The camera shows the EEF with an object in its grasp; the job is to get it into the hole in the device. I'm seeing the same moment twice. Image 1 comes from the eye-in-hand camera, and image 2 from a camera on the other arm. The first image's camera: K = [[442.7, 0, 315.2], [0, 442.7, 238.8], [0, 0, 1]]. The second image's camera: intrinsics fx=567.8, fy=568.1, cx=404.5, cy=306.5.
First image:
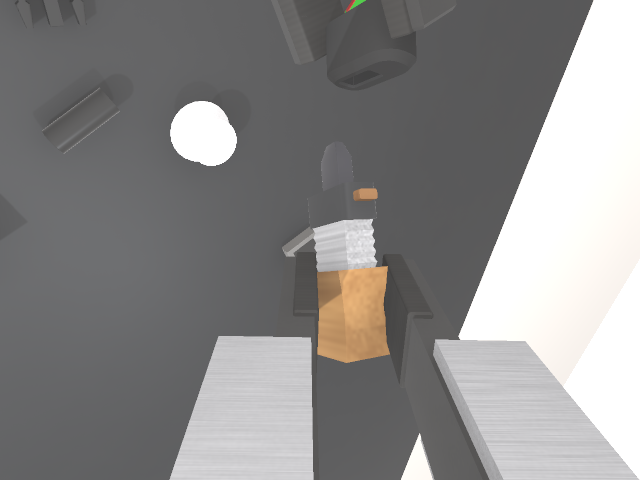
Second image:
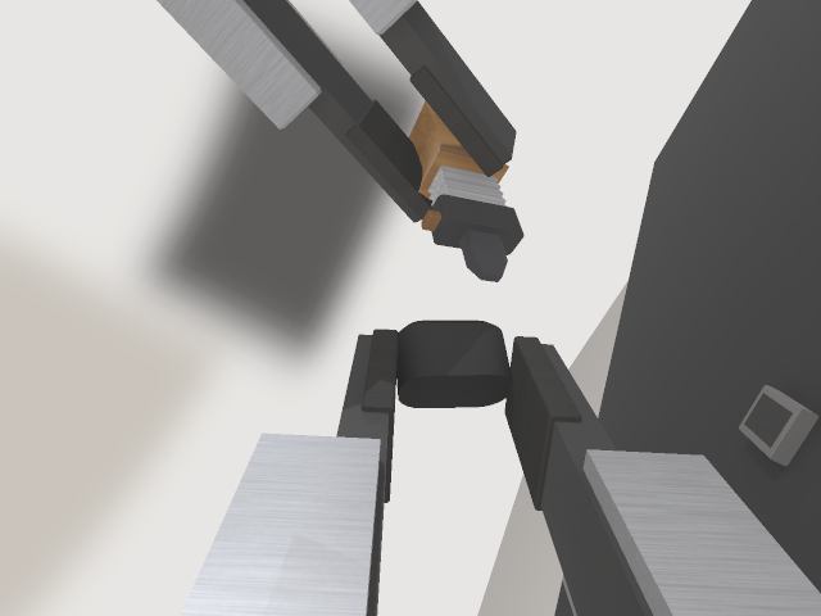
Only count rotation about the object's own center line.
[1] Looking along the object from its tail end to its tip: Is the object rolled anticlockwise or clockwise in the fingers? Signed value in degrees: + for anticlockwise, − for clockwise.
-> -25
